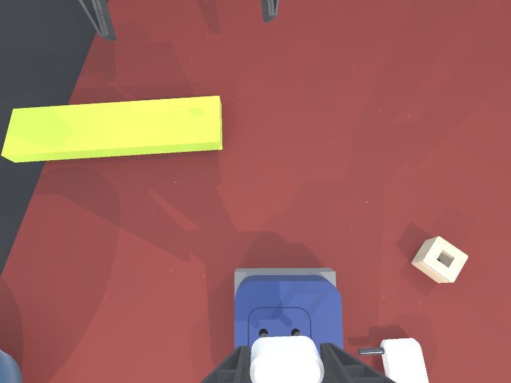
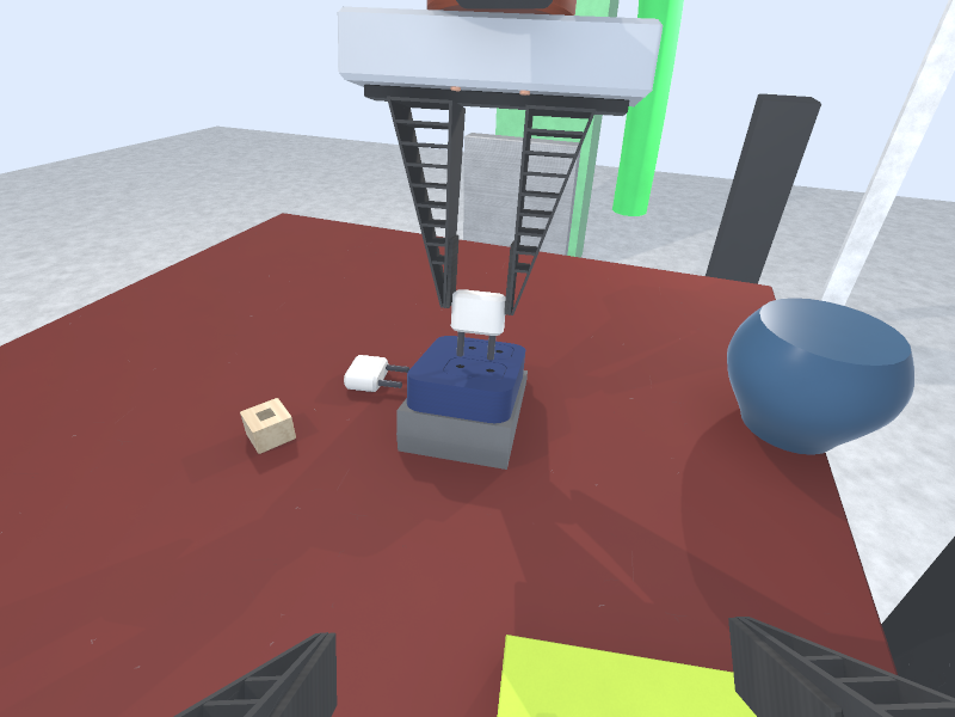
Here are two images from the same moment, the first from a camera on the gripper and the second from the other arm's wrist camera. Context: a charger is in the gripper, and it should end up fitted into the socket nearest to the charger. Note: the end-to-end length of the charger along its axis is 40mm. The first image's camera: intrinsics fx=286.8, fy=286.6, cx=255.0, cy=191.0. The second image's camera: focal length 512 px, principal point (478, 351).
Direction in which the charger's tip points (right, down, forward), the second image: [-0.07, 0.94, 0.35]
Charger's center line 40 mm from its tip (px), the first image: (287, 373)
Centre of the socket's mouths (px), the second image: (475, 368)
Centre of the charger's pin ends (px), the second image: (475, 357)
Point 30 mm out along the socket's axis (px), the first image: (283, 357)
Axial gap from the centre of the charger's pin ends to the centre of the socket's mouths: 7.8 mm
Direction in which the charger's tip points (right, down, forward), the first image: [0.02, 0.11, 0.99]
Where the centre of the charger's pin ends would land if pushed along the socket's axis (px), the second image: (474, 369)
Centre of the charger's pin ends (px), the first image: (281, 336)
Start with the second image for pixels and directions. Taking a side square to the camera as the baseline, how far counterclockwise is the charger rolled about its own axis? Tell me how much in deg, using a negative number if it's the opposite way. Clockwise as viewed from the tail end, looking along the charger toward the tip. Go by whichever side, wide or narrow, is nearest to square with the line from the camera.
-8
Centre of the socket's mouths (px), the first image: (279, 333)
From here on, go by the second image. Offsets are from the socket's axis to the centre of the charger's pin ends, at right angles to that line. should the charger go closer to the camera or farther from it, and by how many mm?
farther from the camera, 1.3 mm
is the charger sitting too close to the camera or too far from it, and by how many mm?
too close to the camera, 1.3 mm
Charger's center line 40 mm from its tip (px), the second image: (479, 293)
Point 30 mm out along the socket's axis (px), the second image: (478, 322)
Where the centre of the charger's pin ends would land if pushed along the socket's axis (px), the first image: (280, 330)
